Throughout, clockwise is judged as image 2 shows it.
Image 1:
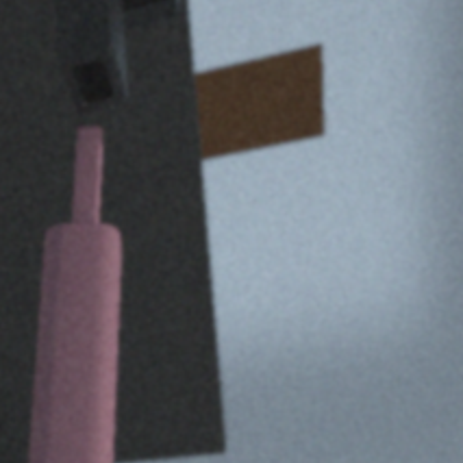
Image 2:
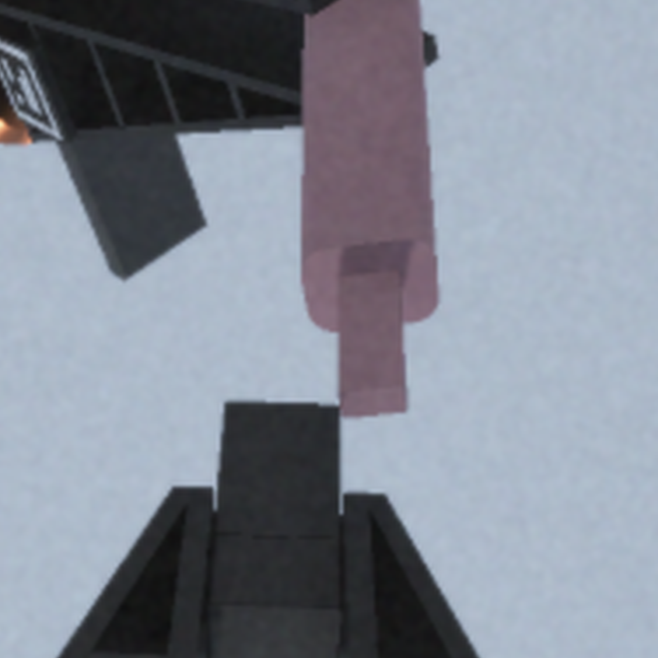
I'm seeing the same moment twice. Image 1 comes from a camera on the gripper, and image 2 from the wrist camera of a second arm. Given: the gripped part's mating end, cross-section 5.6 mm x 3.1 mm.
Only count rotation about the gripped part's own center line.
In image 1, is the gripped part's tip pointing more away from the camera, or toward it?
Away
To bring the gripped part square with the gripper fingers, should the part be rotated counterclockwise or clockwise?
Counterclockwise
